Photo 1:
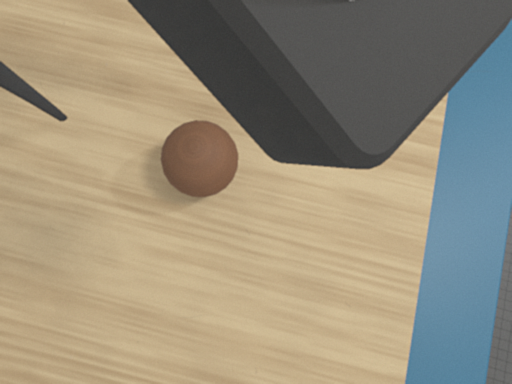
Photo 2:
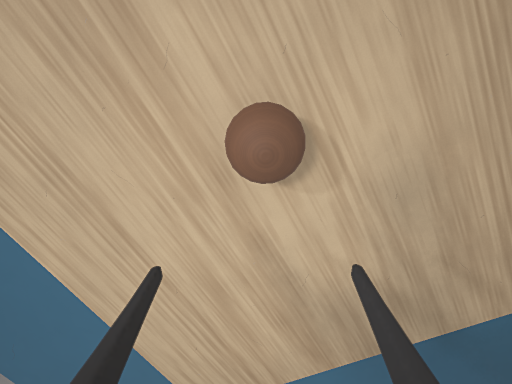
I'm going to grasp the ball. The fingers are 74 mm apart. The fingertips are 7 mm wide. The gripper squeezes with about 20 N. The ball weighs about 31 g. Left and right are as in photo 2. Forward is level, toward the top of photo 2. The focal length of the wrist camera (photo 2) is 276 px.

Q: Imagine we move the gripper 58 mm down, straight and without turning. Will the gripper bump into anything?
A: No.
